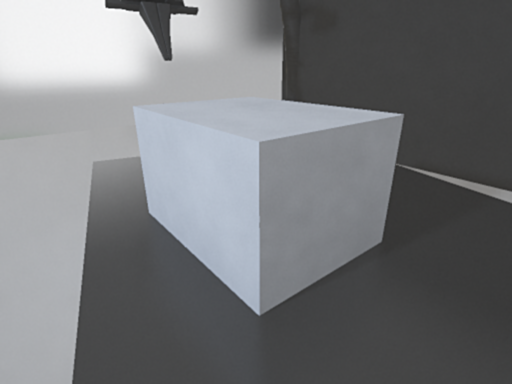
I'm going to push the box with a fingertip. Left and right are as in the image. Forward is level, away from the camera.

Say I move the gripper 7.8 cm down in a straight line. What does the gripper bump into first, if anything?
Nothing
